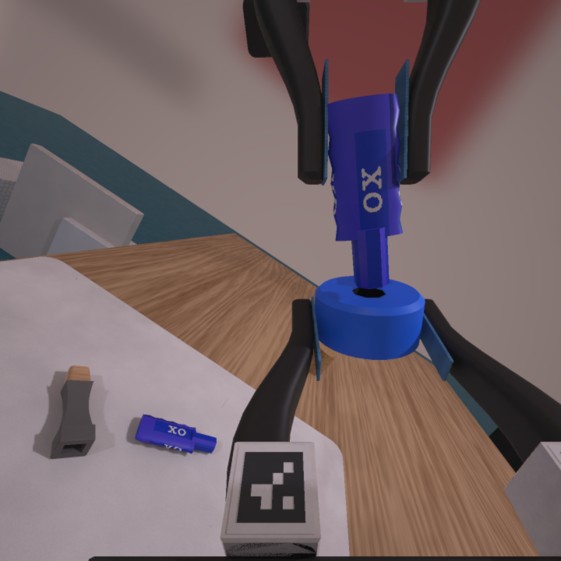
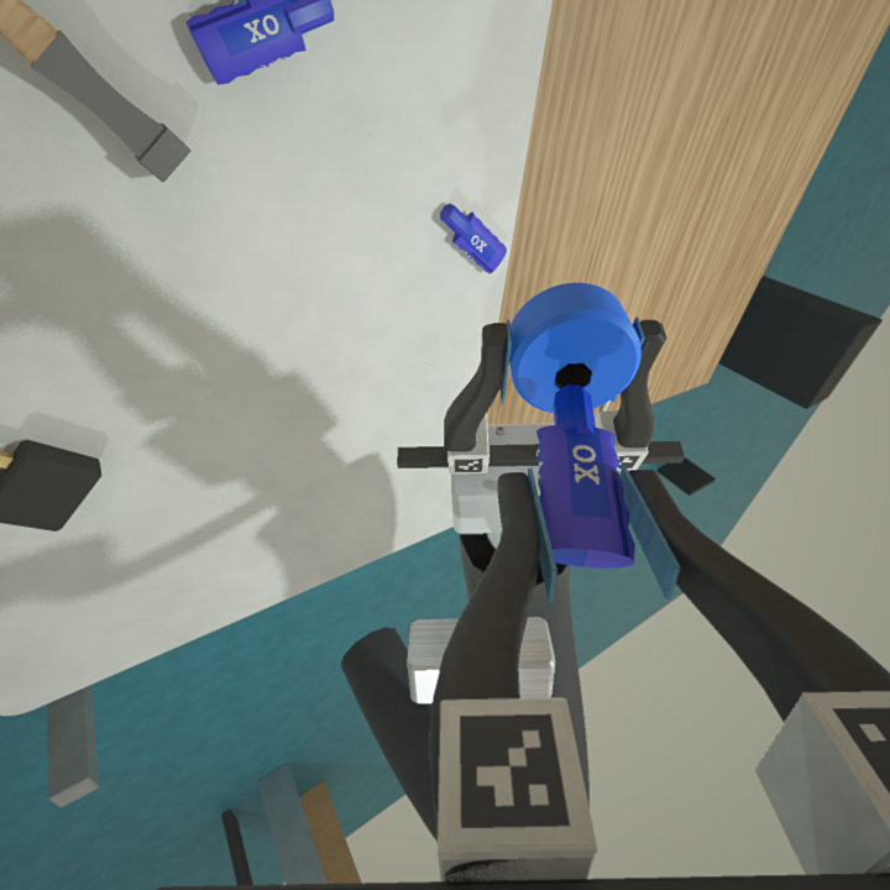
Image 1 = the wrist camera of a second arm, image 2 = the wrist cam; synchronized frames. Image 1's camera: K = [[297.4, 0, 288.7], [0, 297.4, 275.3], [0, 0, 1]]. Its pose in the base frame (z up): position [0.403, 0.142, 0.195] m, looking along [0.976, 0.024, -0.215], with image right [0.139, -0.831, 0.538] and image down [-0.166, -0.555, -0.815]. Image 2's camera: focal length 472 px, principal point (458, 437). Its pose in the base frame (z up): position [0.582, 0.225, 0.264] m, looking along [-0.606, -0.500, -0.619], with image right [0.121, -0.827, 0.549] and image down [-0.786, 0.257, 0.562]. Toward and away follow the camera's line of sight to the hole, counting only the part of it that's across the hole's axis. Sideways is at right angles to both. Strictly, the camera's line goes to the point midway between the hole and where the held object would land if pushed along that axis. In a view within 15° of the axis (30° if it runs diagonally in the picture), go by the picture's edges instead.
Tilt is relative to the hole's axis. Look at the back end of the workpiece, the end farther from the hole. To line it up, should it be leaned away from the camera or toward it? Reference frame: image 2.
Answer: Away
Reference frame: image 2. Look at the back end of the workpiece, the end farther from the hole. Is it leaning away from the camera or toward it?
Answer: Toward it
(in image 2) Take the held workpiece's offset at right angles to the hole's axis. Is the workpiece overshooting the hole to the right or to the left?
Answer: left
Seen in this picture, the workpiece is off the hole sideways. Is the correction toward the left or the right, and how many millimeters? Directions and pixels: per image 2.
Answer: Toward the right, 2.1 mm
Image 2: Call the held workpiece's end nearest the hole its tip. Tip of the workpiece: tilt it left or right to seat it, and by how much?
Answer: Left by 6°
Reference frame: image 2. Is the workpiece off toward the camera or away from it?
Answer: away
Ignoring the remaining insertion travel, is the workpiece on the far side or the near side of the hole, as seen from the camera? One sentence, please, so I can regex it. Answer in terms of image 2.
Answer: It is on the far side.
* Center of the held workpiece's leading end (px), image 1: (371, 283)
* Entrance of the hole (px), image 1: (368, 292)
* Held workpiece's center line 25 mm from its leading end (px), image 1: (367, 210)
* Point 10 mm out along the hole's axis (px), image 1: (370, 265)
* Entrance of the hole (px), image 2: (573, 377)
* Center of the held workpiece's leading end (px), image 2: (571, 399)
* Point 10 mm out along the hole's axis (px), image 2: (579, 398)
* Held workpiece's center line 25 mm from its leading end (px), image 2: (577, 455)
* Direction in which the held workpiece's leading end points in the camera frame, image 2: [0.11, -0.68, 0.72]
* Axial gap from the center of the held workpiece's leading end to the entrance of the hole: 4.7 mm
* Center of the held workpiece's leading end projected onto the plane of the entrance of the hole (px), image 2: (569, 389)
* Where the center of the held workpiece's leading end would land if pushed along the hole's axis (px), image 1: (370, 296)
